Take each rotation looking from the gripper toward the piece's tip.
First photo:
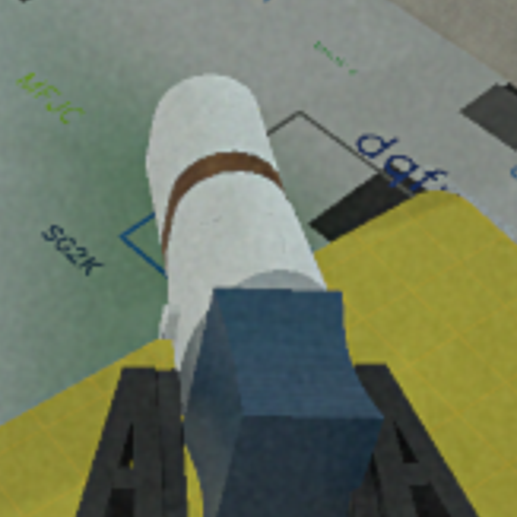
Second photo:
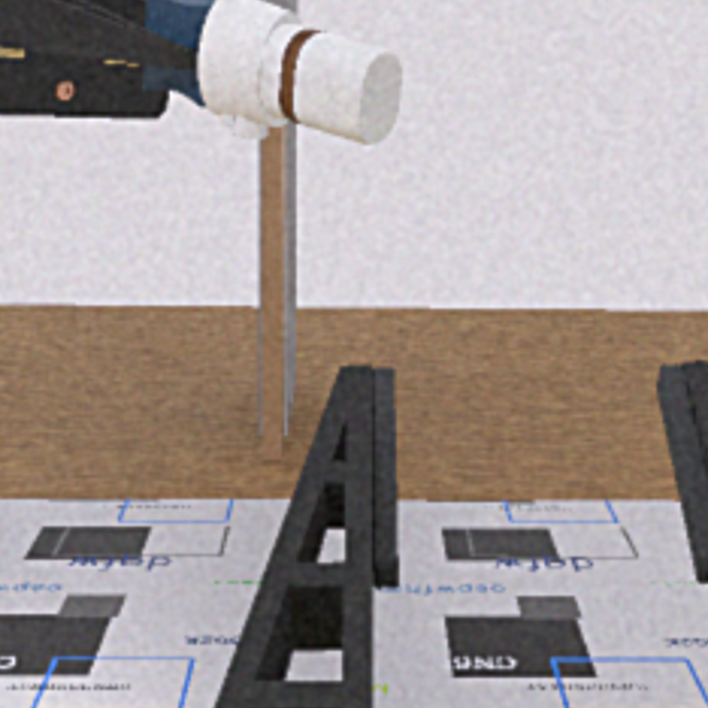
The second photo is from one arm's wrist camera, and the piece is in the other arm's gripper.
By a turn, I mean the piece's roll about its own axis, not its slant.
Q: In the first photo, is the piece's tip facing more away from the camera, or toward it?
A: away
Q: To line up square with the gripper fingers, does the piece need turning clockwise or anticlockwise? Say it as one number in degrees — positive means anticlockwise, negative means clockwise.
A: +8
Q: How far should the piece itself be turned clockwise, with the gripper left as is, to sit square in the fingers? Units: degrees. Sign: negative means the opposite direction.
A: -8
